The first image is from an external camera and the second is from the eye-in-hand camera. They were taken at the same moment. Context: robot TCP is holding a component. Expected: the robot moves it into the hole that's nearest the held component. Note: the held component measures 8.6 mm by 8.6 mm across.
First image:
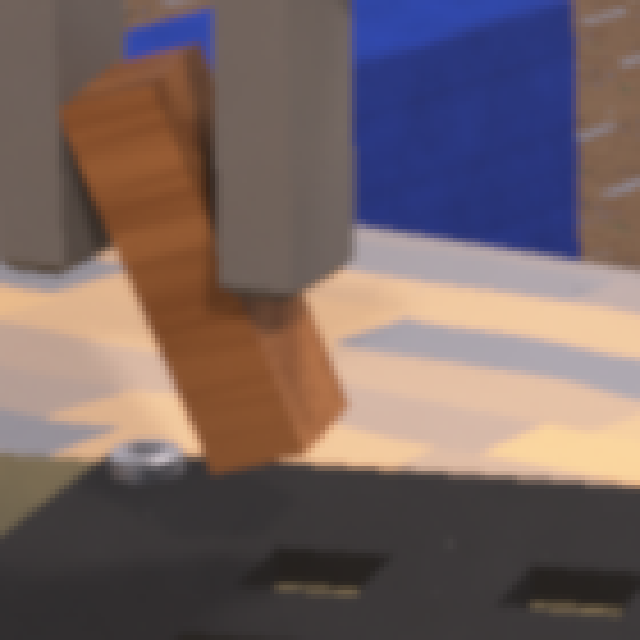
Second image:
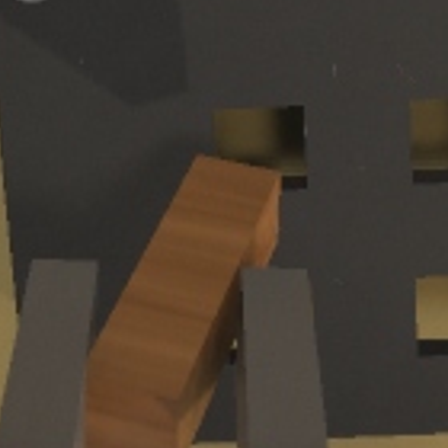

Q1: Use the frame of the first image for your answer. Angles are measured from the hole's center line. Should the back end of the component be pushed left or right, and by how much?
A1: Right, 19°
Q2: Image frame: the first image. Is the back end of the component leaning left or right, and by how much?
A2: Left, 19°
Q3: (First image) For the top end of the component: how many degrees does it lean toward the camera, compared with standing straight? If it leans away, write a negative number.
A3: +2°
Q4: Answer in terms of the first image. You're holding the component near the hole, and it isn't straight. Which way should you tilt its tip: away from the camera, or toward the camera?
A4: toward
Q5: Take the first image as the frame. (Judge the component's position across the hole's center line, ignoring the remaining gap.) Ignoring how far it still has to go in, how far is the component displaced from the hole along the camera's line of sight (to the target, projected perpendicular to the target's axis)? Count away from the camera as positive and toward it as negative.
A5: +0.9 mm
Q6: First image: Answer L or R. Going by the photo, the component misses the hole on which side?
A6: L
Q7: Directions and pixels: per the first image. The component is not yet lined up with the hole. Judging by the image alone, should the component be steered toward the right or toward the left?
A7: Toward the right
